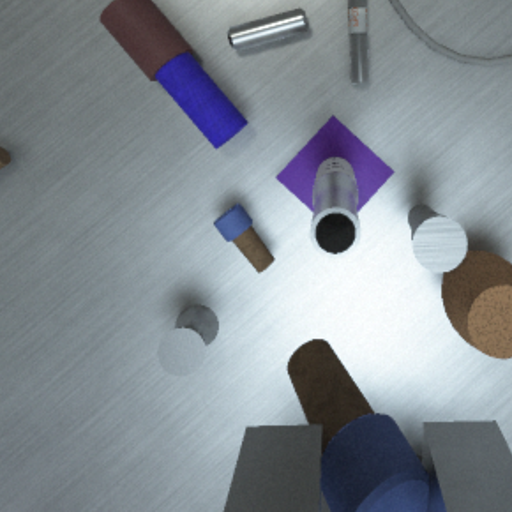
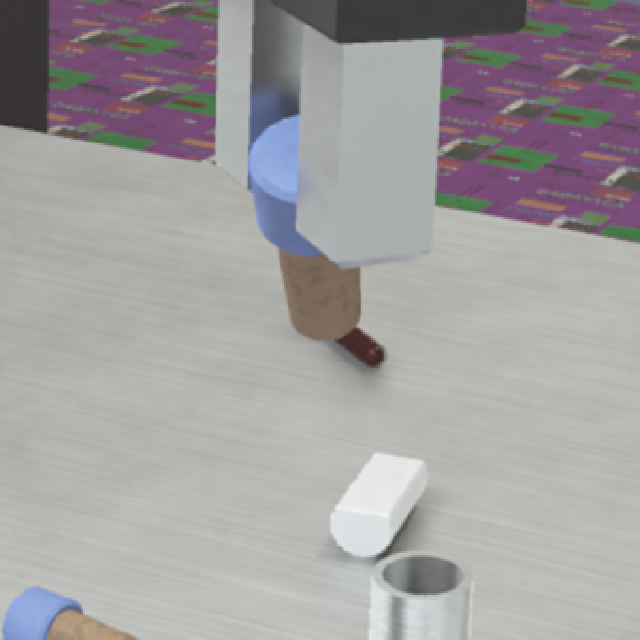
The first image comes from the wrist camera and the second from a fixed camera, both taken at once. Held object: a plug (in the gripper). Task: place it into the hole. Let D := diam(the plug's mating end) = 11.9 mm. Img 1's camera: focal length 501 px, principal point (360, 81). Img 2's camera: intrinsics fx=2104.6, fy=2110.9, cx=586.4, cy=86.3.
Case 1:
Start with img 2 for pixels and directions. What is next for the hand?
Swing the plug's back end 4.2 degrees right and 30.8 degrees away from the camera, pivoting on its tip. Shift the plug 16.8 mm right and 1.8 mm away from the camera. Then slide it straight in.
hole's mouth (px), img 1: (335, 233)
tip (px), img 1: (309, 359)
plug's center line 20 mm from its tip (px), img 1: (350, 437)
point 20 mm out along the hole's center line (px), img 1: (335, 253)
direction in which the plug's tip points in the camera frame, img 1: [-0.47, -0.26, 0.84]
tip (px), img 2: (325, 312)
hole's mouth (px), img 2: (423, 575)
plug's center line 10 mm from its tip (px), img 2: (321, 270)
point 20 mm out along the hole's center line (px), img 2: (429, 457)
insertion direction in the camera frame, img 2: [-0.07, 0.96, 0.26]
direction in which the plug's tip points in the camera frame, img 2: [-0.03, 0.69, 0.72]
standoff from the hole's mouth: 44.0 mm
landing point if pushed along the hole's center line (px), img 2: (314, 577)
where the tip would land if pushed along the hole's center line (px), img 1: (316, 285)

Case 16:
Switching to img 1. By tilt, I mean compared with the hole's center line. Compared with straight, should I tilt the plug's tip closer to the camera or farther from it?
Farther from the camera.

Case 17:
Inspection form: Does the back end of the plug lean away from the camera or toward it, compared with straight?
The back end leans 17.2° away from the camera.
